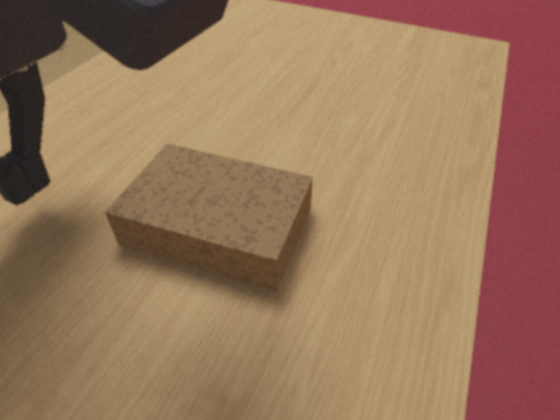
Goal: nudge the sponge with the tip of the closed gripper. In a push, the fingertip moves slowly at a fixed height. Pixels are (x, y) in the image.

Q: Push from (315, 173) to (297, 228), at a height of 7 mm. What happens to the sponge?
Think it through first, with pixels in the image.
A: In the image, it goes mostly down.
The center of mass is at (216, 210). Projected to the push's height, it's at (217, 217).
The push's line passes right of the center of mass.
Pushing down, right of the center of mass, turns it clockwise.
Answer: It slides, and turns clockwise by about 30° (seen from above).
